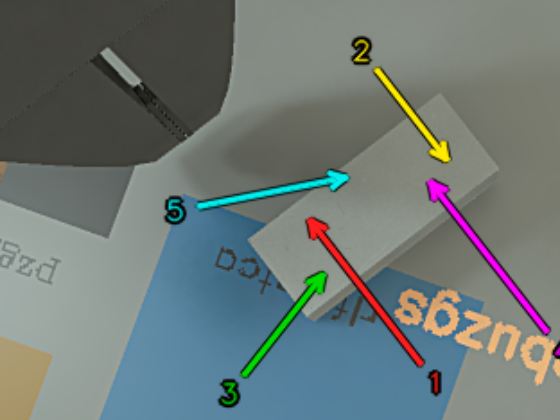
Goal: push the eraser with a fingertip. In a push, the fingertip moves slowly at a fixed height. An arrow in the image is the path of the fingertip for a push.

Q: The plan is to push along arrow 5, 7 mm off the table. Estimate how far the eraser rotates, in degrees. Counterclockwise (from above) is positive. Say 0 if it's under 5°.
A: 0
